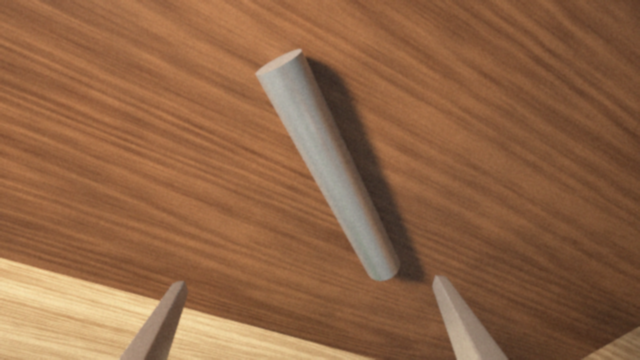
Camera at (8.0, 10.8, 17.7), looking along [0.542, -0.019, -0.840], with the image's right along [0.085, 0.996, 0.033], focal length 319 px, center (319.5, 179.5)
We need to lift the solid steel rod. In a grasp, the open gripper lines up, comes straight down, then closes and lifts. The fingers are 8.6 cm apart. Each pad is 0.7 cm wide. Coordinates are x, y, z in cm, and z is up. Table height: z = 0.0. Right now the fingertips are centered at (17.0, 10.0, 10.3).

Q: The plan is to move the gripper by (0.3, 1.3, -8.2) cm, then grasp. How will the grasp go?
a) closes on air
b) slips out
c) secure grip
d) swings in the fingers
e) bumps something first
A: b

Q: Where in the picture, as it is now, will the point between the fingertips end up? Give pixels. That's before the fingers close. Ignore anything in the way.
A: (333, 168)

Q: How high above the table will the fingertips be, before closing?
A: 2.0 cm

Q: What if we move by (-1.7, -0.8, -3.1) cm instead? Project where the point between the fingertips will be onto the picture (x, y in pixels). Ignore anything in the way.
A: (287, 194)

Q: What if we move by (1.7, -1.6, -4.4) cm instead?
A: (282, 237)
